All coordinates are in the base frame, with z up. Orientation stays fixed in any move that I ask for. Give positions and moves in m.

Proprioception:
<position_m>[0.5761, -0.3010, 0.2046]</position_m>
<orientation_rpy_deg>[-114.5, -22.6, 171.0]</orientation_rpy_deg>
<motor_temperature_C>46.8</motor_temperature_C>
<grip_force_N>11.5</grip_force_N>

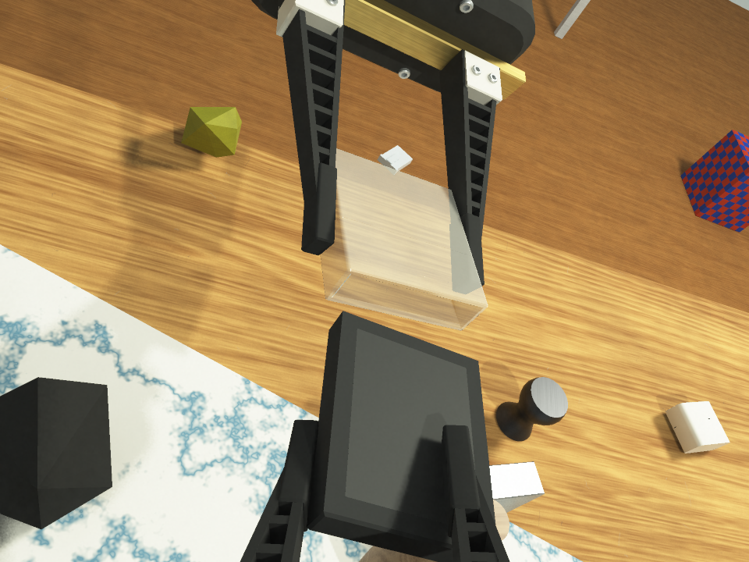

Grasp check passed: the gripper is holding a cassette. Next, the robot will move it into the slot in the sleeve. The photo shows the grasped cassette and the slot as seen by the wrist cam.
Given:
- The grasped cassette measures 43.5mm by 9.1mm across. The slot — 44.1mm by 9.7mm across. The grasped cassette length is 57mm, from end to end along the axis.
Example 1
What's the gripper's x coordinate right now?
0.5761 m
